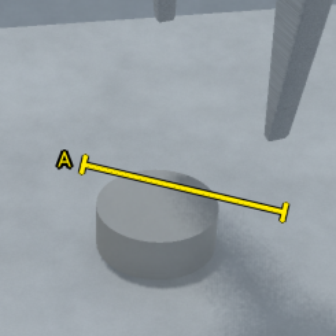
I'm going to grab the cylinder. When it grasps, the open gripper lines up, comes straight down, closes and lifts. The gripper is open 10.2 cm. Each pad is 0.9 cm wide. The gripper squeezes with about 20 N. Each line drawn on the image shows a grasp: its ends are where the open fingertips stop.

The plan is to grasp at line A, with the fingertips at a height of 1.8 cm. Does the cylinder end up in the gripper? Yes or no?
No
